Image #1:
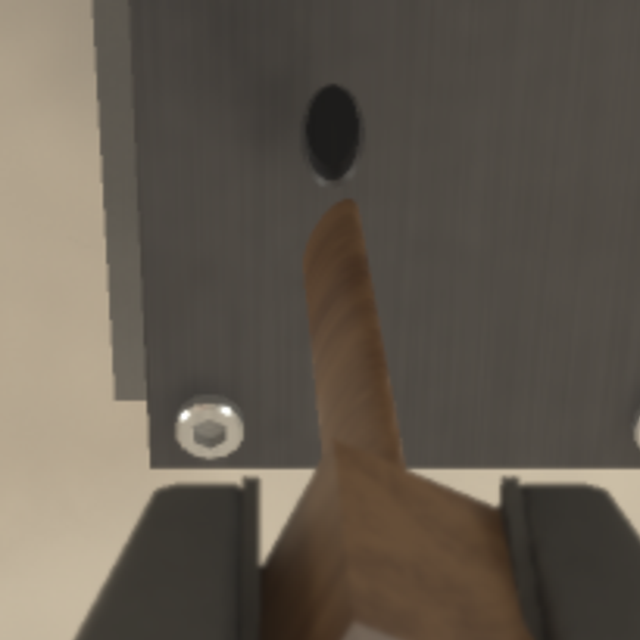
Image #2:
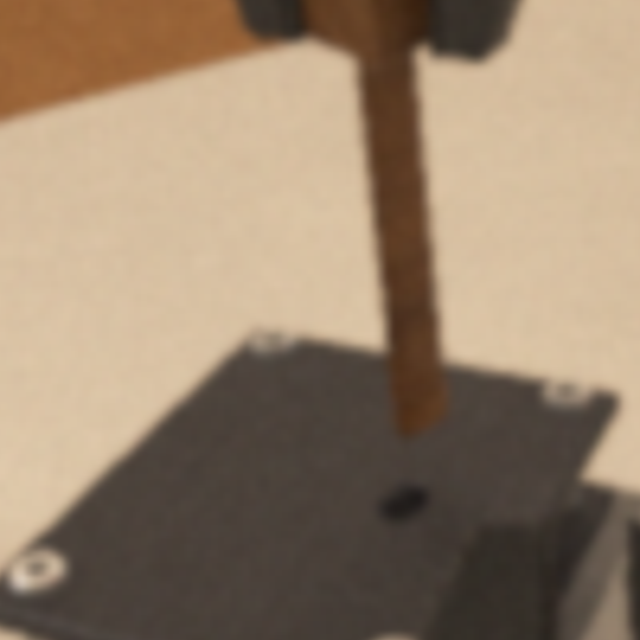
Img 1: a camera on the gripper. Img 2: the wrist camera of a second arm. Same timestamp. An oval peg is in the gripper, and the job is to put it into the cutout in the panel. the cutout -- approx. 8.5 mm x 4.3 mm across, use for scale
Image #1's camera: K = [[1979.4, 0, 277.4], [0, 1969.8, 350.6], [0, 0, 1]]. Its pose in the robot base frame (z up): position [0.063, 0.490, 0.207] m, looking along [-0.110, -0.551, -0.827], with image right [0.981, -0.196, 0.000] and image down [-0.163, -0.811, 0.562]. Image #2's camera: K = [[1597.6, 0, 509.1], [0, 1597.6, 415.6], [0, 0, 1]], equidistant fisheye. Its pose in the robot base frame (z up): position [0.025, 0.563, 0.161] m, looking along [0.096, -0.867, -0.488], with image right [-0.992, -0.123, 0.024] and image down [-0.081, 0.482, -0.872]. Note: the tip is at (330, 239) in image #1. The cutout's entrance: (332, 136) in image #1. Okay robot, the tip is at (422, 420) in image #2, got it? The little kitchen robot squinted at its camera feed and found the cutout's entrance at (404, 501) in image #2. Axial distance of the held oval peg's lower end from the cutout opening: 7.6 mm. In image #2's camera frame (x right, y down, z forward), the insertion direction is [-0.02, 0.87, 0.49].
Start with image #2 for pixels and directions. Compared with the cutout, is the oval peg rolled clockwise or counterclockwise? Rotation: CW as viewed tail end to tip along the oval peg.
clockwise
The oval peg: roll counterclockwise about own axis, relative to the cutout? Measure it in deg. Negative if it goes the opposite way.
-26
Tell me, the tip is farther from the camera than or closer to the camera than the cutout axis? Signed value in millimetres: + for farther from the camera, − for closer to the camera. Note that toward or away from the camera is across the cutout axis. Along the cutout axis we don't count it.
5
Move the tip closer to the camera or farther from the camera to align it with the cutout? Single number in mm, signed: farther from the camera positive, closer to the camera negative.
-5
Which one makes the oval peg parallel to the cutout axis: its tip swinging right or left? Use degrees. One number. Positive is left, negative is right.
5
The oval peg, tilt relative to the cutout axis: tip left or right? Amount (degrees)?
right, 5°
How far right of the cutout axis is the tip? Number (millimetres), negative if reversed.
2
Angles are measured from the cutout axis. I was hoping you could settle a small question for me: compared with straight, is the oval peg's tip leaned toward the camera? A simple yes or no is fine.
No
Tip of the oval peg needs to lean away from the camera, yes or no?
No
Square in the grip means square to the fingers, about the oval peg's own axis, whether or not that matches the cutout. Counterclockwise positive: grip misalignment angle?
-26°
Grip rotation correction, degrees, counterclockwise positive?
+26°
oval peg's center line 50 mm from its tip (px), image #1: (378, 578)
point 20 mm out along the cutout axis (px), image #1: (339, 268)
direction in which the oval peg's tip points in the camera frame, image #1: [-0.03, -0.43, 0.90]
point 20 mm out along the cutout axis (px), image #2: (403, 339)
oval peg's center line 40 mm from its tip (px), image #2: (389, 94)
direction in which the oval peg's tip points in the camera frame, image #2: [0.05, 0.80, 0.60]
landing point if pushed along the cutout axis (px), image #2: (422, 479)
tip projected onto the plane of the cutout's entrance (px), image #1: (328, 191)
